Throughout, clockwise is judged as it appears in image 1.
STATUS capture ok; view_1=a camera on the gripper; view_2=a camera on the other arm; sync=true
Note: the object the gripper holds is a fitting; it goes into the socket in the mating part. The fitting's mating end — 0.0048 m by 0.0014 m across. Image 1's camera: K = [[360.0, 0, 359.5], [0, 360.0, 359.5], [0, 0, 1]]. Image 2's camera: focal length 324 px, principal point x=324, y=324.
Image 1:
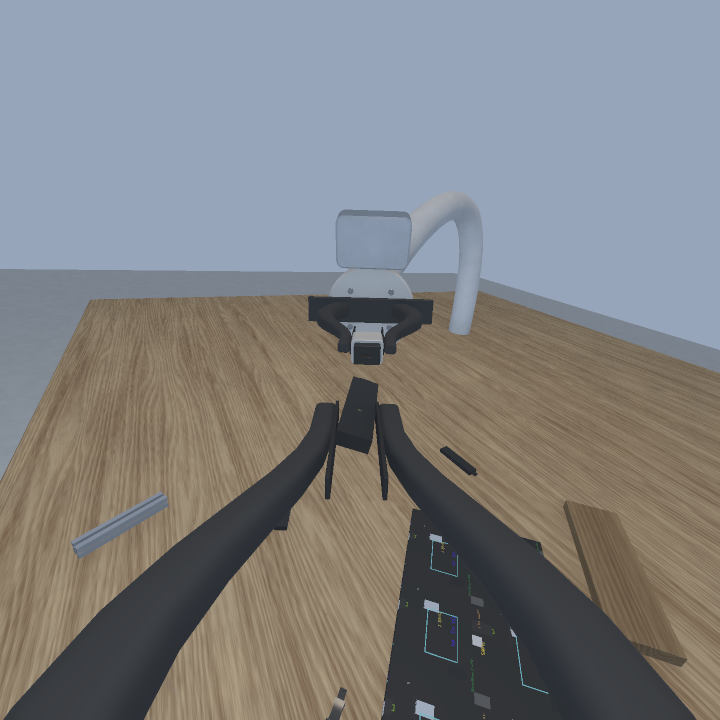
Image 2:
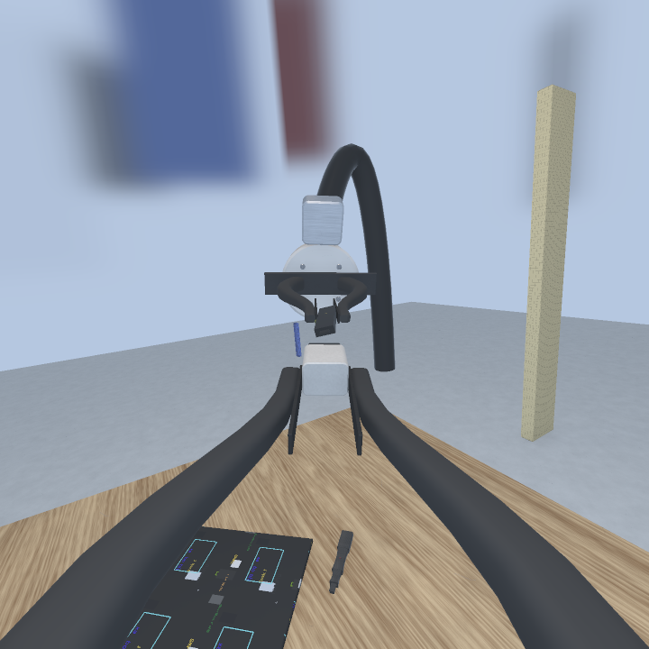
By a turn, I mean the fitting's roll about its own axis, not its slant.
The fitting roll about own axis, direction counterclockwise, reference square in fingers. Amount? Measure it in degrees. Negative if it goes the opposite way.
-15
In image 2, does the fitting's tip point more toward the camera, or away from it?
toward
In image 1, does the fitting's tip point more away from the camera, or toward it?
away
